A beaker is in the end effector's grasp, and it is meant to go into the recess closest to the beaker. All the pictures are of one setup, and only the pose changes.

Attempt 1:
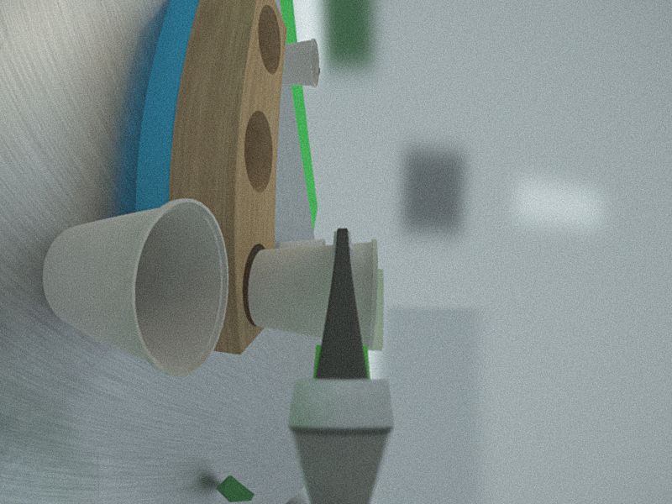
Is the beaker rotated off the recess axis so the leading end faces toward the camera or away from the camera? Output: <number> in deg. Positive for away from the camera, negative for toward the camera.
0
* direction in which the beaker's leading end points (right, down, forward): [-1.00, -0.04, 0.08]

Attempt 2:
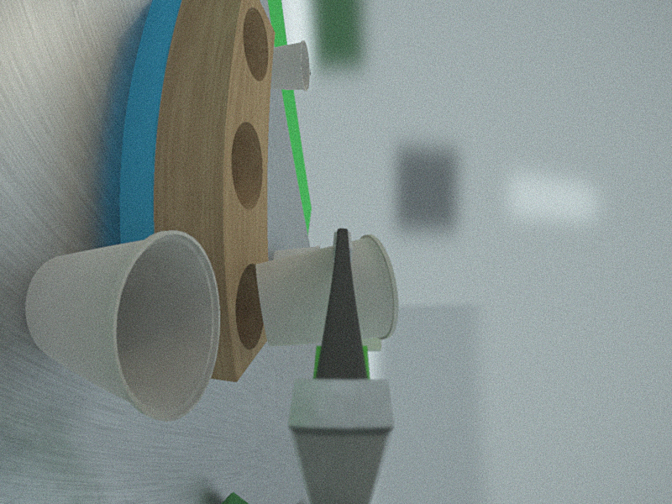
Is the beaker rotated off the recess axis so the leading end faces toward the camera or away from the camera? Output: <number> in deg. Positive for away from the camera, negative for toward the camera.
-16
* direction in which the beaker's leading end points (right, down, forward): [-0.96, 0.14, -0.24]

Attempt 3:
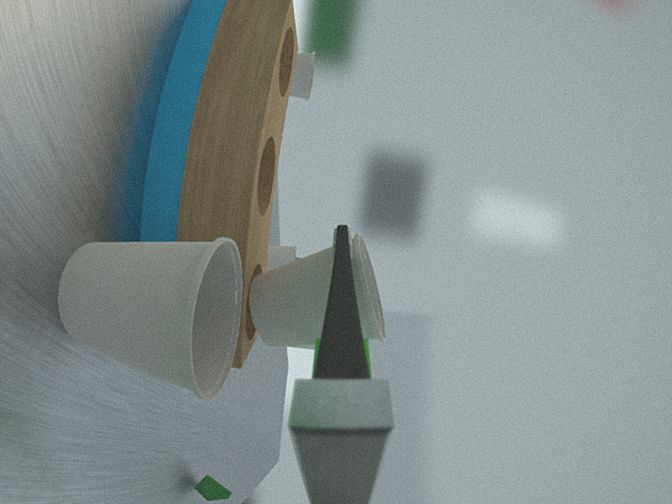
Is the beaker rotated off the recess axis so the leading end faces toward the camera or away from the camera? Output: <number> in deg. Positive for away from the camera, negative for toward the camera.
19
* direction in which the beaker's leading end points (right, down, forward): [-0.95, 0.25, 0.18]
